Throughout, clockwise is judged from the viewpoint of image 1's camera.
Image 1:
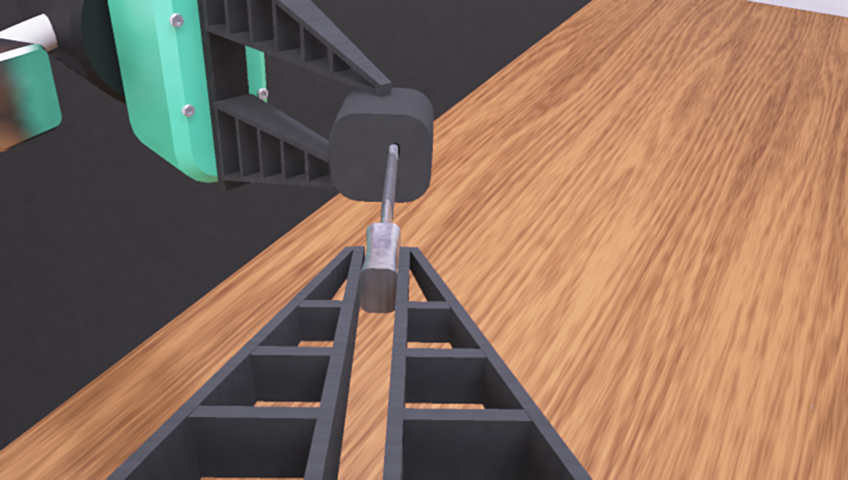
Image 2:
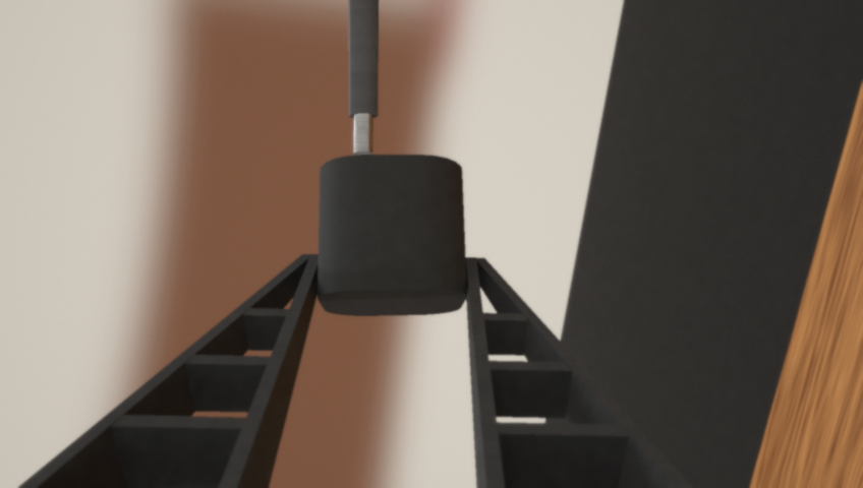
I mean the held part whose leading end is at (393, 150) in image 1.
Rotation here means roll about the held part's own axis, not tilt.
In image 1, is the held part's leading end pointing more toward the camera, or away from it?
Away
